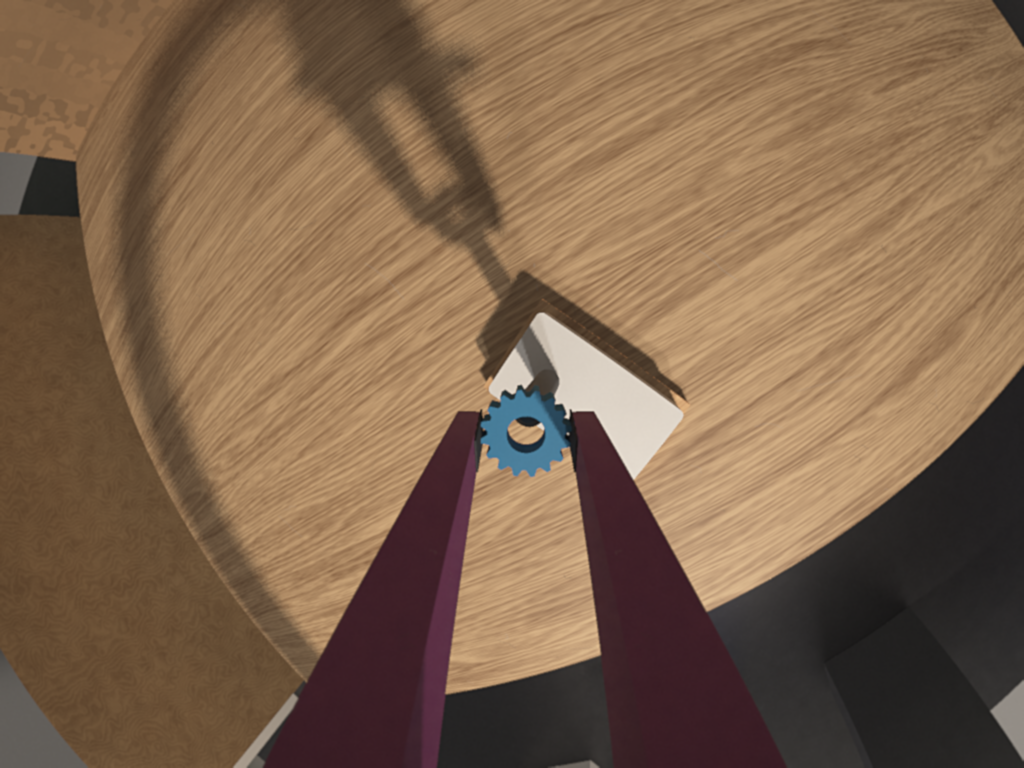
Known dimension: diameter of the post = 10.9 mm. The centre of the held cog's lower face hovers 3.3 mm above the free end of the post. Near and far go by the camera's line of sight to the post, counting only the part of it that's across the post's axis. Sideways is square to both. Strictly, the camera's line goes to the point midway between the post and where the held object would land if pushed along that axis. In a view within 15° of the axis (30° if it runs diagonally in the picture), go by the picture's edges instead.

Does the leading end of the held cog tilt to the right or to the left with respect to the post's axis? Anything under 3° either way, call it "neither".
left
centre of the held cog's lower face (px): (526, 426)
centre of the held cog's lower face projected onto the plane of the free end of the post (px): (527, 423)
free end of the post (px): (527, 412)
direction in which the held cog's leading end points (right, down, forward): [0.01, -0.17, 0.98]

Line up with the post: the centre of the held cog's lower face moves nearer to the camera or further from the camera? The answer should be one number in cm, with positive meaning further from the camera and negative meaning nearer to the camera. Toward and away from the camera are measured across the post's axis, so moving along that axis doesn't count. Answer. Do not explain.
-0.32

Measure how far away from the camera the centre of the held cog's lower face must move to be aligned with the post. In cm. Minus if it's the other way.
-0.32
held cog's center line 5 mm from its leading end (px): (526, 431)
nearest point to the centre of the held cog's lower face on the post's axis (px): (526, 415)
